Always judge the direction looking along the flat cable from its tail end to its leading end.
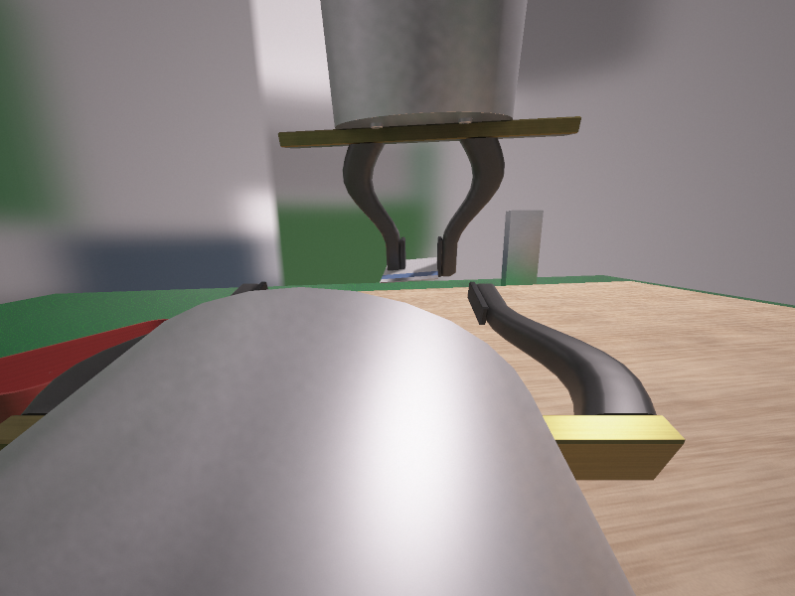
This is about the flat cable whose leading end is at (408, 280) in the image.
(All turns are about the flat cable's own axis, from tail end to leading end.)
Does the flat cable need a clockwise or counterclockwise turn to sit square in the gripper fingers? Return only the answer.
Counterclockwise
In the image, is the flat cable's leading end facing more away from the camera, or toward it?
Toward
